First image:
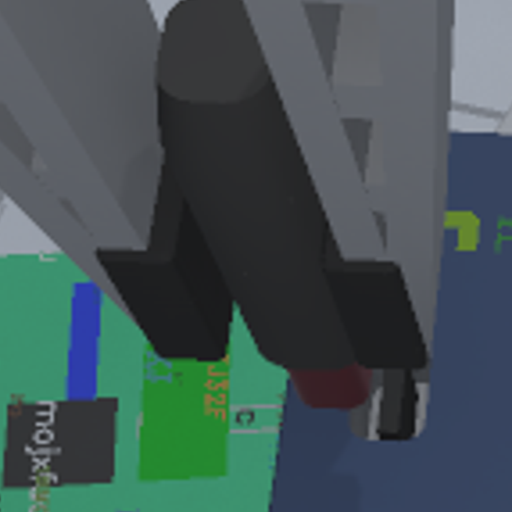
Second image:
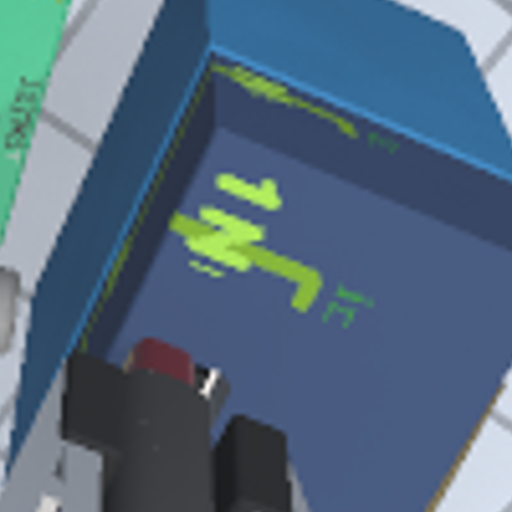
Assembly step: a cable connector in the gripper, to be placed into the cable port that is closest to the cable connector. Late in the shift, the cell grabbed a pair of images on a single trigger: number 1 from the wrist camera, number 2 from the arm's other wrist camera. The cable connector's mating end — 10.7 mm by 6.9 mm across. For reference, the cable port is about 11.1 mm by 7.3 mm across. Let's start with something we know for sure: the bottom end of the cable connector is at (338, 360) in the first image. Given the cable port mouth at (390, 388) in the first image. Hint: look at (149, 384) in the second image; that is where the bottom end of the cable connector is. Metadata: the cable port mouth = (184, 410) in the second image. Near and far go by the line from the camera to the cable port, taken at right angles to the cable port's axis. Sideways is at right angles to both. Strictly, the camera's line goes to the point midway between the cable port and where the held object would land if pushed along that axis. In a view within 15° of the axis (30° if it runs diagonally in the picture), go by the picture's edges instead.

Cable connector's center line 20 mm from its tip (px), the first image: (293, 242)
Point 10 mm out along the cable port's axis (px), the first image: (372, 335)
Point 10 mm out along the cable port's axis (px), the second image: (184, 456)
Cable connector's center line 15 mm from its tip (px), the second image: (147, 455)
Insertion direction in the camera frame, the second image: [0.00, -0.50, 0.87]
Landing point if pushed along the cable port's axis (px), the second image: (149, 378)
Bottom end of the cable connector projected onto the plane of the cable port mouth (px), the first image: (341, 368)
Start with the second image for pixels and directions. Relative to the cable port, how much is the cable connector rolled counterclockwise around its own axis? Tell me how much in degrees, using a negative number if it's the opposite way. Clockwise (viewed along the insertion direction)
0
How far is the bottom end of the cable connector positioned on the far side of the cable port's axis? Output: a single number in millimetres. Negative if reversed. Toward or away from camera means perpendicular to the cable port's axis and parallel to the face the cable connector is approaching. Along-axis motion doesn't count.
-3.8
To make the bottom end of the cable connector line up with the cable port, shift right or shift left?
Right
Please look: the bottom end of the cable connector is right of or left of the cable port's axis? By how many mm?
3.8 mm left
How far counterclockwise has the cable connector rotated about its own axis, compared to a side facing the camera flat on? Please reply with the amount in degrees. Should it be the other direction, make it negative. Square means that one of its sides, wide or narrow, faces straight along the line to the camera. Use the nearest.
-22
